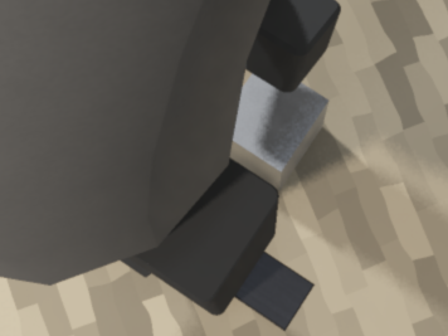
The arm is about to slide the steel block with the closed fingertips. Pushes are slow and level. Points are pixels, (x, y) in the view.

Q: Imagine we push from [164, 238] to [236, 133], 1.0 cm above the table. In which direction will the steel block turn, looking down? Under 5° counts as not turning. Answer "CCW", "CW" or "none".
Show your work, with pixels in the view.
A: In the view, it goes mostly up.
The center of mass is at [271, 127]. Projected to the push's height, it's at [271, 133].
The push's line passes left of the center of mass.
Pushing up, left of the center of mass, turns it clockwise.
Answer: CW
